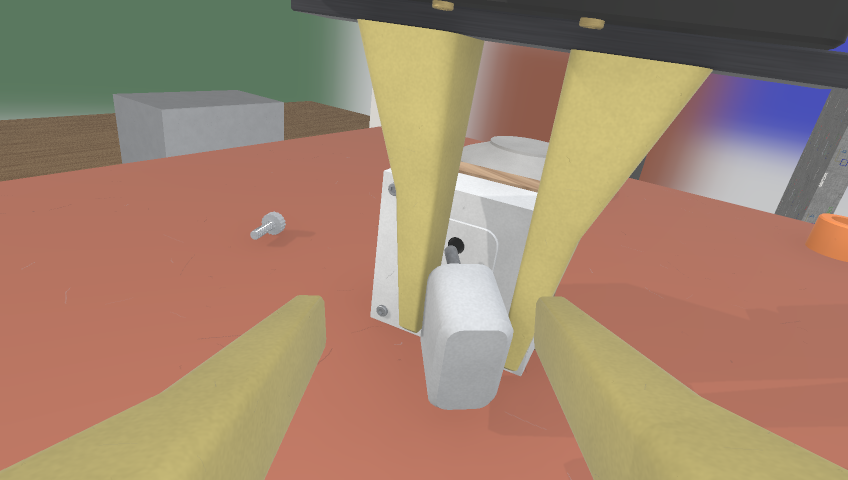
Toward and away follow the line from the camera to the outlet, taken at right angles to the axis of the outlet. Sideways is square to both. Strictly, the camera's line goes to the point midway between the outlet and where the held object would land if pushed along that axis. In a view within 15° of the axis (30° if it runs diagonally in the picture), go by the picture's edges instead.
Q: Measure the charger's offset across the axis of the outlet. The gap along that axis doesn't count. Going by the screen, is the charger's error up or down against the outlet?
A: The error is up on the screen.

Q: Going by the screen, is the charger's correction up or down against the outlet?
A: The correction is down on the screen.

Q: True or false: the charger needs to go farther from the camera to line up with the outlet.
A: True

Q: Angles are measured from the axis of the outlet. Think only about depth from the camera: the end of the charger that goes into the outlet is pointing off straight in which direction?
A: Away from the camera

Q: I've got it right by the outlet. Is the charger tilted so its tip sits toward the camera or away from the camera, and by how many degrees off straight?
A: Tip away from the camera, 10.0°

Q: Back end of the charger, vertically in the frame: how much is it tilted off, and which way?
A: 33.5°, down

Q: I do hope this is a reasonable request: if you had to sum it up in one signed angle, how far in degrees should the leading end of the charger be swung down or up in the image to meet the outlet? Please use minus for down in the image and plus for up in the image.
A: -33.5°

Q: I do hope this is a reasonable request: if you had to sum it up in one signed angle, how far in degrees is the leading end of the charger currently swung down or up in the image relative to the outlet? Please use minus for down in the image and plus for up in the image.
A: +33.5°
